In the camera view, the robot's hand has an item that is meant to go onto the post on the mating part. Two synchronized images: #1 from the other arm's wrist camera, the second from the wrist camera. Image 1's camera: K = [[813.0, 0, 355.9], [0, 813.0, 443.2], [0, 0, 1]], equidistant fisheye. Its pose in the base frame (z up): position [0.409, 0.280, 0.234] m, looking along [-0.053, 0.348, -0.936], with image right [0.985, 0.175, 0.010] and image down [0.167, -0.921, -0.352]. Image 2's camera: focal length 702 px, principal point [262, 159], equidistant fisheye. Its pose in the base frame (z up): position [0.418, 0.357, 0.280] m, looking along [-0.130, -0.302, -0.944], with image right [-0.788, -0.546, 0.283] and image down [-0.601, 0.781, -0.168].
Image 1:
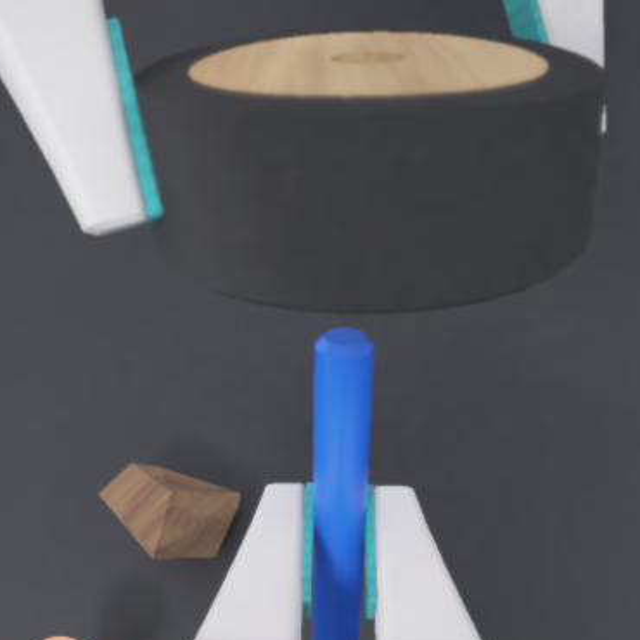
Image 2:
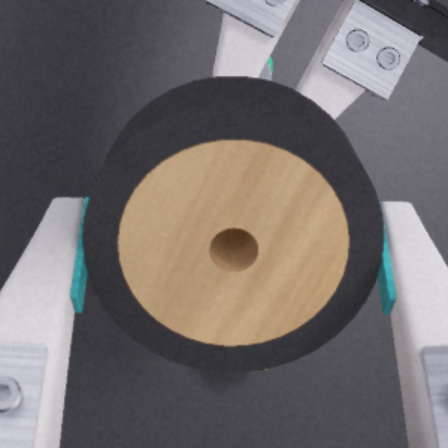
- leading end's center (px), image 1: [371, 216]
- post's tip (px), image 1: [344, 336]
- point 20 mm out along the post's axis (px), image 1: [350, 168]
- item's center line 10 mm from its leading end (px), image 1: [369, 123]
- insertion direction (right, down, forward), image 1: [-0.03, 0.84, 0.54]
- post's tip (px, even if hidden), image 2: [238, 192]
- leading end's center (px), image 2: [232, 204]
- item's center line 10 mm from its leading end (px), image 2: [233, 230]
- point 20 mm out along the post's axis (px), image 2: [230, 241]
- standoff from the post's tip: 16 mm
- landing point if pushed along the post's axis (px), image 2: [238, 168]
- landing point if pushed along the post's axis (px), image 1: [365, 353]

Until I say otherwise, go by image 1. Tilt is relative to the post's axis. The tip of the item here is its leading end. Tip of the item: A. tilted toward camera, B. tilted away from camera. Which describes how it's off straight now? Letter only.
B

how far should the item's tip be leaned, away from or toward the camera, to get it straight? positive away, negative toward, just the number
-4°

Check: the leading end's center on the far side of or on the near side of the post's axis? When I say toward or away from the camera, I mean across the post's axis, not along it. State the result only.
near side

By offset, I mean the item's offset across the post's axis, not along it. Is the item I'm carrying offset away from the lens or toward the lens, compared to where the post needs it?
It's offset toward the lens.

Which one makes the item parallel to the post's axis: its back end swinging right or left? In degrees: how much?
right, 3°

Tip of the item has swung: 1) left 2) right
2
